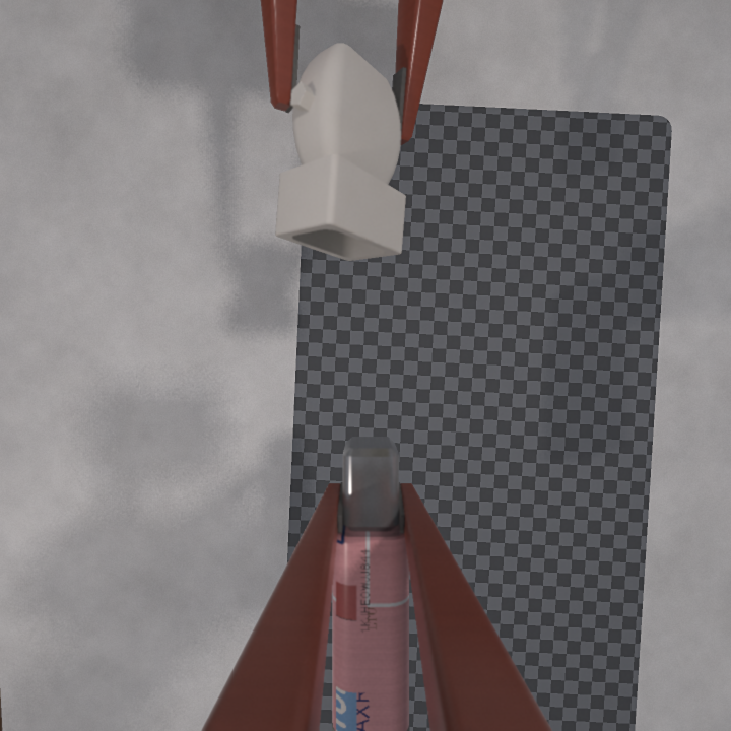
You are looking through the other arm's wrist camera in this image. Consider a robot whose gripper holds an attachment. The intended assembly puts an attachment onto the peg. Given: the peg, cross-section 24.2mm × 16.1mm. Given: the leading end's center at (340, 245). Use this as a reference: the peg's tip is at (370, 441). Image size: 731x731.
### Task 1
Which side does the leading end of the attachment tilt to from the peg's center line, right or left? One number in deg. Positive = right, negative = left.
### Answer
-4.4

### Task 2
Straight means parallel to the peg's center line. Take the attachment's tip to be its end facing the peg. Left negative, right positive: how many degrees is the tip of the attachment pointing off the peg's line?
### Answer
-4.4°

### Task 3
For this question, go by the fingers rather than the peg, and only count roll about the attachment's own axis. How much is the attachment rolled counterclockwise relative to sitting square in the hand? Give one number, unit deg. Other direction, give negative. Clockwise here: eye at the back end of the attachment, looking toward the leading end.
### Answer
20.8

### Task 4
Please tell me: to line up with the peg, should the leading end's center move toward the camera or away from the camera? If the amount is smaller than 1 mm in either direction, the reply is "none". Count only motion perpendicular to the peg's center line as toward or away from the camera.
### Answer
Away

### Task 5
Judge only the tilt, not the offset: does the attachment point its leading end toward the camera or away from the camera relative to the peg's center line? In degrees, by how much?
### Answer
0.0°

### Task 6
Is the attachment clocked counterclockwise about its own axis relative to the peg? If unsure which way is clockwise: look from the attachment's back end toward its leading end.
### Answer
No
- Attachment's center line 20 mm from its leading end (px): (346, 172)
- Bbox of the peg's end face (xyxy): [349, 436, 392, 448]
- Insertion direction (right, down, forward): [0.00, 1.00, 0.00]
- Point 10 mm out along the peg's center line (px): (370, 409)
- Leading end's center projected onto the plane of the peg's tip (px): (340, 450)
